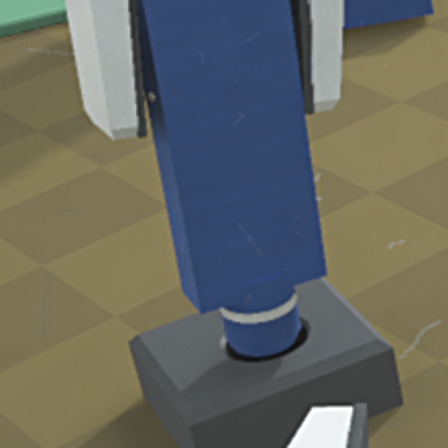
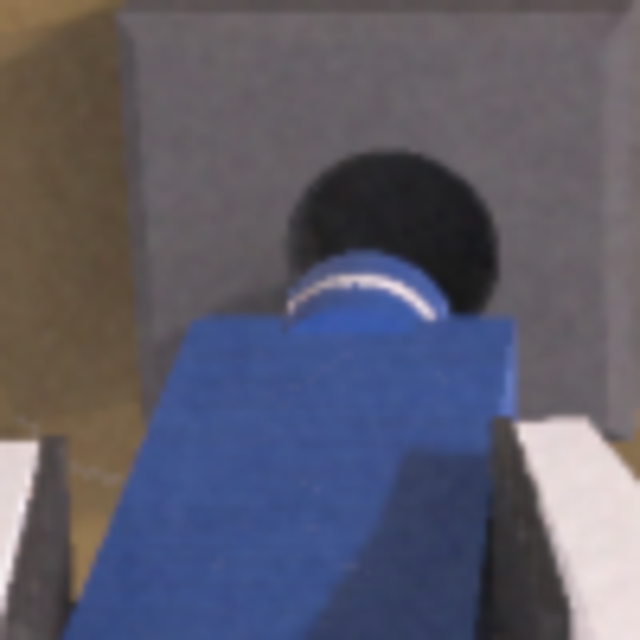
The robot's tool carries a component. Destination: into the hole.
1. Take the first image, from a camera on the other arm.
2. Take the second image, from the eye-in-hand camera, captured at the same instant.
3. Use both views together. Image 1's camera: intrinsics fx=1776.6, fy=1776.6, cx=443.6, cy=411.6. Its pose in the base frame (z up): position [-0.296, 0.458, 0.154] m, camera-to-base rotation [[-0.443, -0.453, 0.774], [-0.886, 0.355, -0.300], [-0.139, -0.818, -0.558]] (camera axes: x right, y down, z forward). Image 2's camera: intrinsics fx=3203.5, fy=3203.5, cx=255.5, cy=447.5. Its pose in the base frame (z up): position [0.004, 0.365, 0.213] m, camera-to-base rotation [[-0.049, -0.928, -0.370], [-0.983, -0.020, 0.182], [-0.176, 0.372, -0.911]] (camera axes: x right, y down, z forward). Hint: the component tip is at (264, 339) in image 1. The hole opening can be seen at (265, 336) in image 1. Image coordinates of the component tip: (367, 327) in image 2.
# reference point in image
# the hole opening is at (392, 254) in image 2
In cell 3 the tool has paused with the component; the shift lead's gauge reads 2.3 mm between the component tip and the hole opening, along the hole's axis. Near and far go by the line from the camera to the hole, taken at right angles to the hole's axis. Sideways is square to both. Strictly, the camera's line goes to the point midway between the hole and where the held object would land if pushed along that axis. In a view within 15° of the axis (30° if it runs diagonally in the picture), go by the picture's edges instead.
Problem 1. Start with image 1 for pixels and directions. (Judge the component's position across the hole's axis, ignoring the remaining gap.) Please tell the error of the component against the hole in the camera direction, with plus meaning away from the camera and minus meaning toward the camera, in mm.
-4.6 mm
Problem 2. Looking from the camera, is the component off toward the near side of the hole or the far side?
Near side
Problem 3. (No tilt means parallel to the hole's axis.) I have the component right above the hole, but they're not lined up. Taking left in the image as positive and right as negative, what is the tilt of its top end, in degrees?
-3°
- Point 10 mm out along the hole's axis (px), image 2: (370, 304)
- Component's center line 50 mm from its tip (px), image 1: (213, 29)
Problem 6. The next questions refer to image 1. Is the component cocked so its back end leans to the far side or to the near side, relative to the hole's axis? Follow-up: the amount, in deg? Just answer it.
Far side, 1 degree
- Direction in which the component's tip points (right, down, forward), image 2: [0.12, -0.37, 0.92]
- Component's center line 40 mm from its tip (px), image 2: (305, 572)
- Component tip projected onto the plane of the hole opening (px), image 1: (267, 351)
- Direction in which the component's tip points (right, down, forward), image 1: [0.09, 0.84, 0.54]
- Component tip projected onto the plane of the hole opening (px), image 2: (372, 315)
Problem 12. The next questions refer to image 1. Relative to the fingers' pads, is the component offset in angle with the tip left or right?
Right
